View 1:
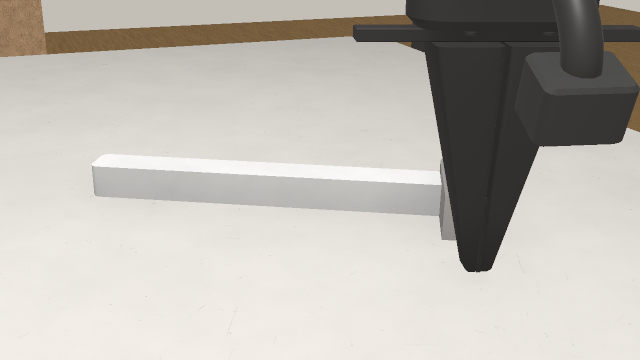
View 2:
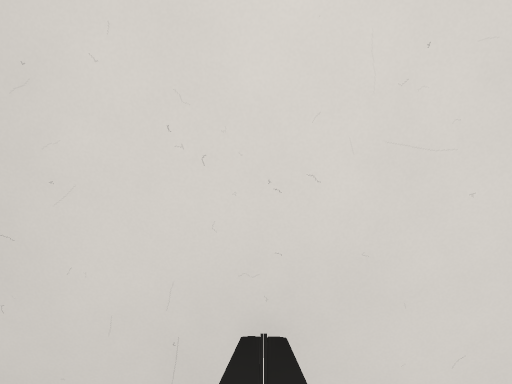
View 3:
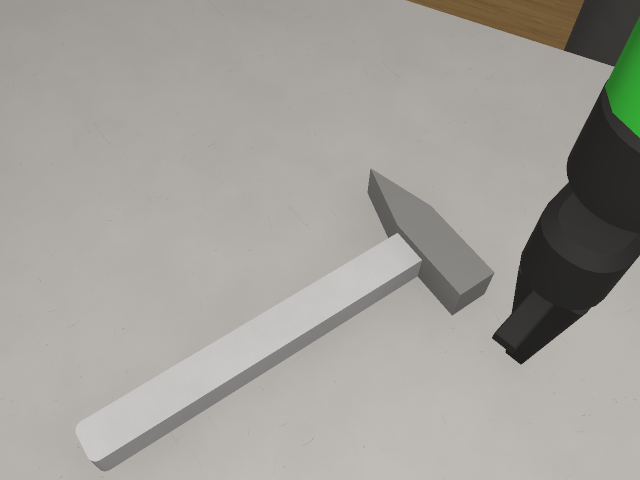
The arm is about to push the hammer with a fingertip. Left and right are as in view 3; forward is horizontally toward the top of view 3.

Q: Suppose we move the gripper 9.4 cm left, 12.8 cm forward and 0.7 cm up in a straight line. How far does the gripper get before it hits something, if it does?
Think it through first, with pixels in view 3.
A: Path of the gripper's tip: (518, 352) to (348, 166)
Height above the table: 0.5 cm to 1.2 cm
After 3.3 cm, a finger hits the hammer at (487, 275).
Answer: About 3.3 cm
